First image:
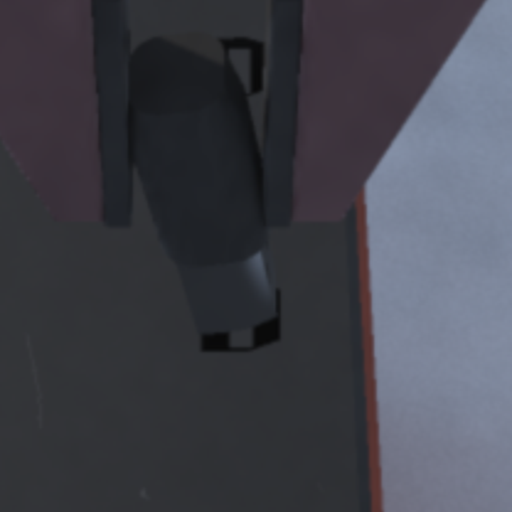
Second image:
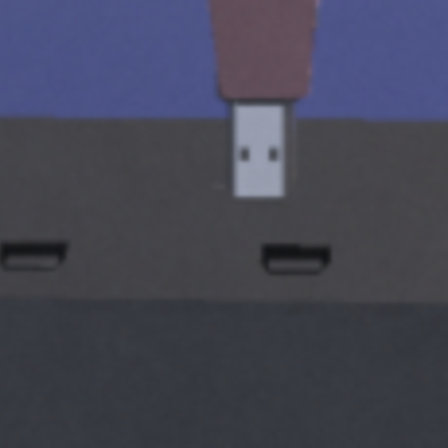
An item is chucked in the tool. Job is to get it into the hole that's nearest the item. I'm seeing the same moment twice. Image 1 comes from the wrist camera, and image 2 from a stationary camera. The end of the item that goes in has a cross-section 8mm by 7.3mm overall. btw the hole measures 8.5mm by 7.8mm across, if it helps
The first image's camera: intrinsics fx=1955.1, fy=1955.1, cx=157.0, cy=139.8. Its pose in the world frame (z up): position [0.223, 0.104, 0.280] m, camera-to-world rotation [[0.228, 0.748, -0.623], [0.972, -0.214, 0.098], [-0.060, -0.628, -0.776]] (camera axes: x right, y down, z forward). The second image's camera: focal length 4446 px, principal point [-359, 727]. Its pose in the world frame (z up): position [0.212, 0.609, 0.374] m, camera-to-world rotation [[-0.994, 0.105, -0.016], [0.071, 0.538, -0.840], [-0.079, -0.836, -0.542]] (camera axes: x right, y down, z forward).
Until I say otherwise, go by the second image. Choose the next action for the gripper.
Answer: Tilt the item's rear end 7.2° to the near side, pivoting on its tip. Move the item 4 mm right. Then slide it straight in.
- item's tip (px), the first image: [237, 296]
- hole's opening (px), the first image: [240, 315]
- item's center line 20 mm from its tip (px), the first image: [201, 164]
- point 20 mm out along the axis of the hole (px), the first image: [234, 191]
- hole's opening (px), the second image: [295, 259]
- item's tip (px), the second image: [260, 189]
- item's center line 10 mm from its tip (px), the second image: [260, 109]
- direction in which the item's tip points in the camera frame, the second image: [0.06, 0.90, 0.44]
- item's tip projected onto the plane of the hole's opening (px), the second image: [260, 258]
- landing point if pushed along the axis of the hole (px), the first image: [239, 351]
